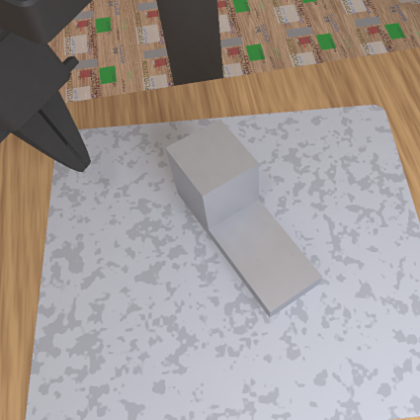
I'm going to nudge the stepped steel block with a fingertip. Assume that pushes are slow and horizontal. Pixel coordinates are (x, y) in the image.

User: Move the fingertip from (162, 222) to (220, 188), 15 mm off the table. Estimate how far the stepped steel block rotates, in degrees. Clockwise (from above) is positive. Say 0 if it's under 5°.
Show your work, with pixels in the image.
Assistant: In the image, it goes mostly right.
The center of mass is at (227, 198). Projected to the push's height, it's at (227, 205).
The push's line passes above the center of mass.
Pushing right, above the center of mass, turns it clockwise.
Answer: 27
